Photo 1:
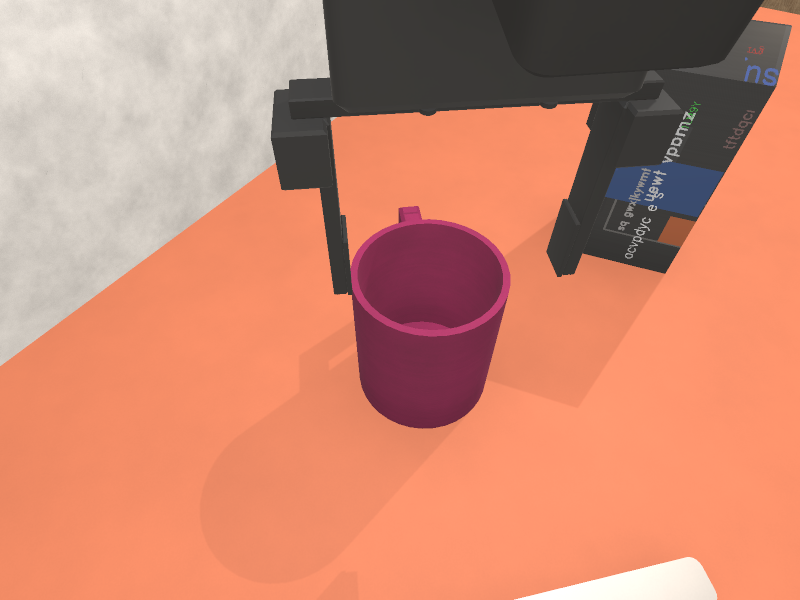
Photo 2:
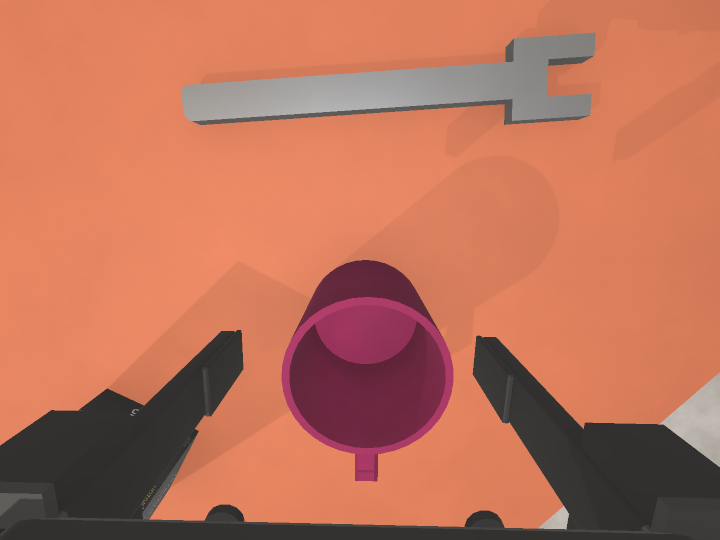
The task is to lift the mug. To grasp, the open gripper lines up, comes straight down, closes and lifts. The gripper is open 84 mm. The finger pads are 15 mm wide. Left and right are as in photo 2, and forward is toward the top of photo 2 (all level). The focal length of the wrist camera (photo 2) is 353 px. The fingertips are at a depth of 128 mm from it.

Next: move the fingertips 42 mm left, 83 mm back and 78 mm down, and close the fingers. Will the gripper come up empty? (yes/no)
yes

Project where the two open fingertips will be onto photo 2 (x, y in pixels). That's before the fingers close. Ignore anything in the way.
[226, 418] and [359, 421]

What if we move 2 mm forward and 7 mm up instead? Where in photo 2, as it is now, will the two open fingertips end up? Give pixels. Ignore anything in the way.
[236, 353] and [480, 358]

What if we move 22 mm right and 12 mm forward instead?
[302, 319] and [538, 324]
